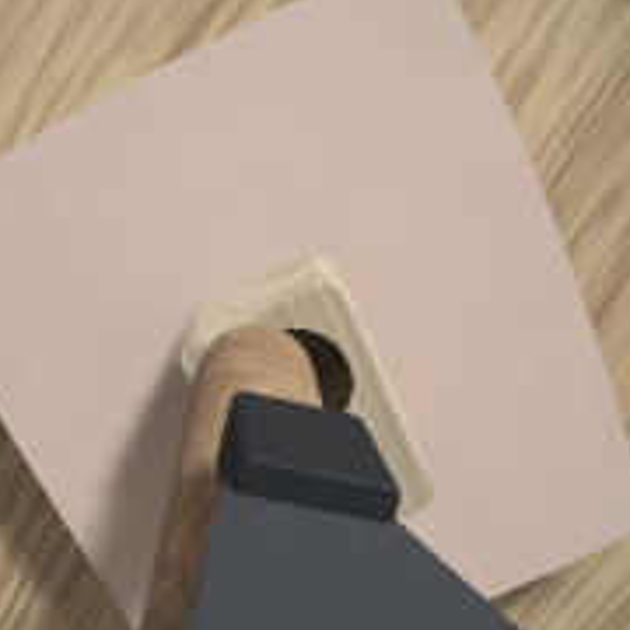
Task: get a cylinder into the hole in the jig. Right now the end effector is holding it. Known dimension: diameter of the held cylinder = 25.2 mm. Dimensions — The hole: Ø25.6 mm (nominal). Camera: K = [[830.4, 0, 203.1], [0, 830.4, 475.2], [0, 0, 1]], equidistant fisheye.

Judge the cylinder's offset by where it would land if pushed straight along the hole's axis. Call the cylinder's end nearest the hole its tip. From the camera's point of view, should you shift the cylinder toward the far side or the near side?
The far side

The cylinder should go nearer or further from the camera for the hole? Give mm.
Further, 2.4 mm.

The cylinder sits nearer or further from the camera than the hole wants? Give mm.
Nearer, 2.4 mm.

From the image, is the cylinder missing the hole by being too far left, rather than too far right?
Yes
